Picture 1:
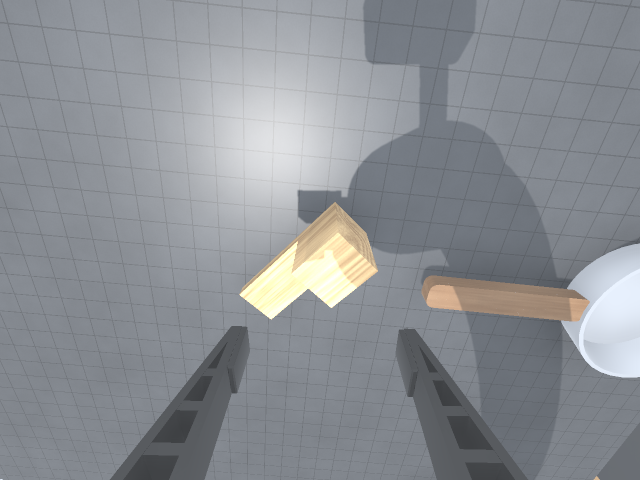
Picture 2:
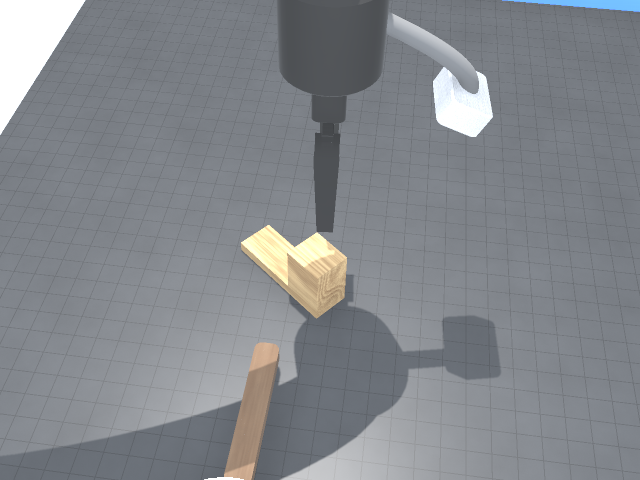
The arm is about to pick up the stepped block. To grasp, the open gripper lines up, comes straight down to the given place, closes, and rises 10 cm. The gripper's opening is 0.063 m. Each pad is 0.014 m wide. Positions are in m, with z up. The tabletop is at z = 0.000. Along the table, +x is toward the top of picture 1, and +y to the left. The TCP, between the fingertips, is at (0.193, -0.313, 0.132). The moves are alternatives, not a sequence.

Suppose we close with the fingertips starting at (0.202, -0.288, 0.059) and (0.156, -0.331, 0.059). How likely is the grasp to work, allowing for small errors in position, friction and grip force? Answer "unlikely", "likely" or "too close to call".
likely

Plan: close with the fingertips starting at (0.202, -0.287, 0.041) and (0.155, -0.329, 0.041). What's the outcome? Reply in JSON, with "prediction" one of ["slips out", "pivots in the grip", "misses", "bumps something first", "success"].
{"prediction": "success"}

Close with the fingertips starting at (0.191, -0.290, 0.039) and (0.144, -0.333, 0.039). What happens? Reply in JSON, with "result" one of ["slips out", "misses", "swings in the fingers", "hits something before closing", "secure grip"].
{"result": "secure grip"}

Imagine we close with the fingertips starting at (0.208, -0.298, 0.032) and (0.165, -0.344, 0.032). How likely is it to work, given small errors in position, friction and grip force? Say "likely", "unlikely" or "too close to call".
likely

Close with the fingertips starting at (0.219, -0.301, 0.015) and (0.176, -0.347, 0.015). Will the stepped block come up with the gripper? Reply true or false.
true
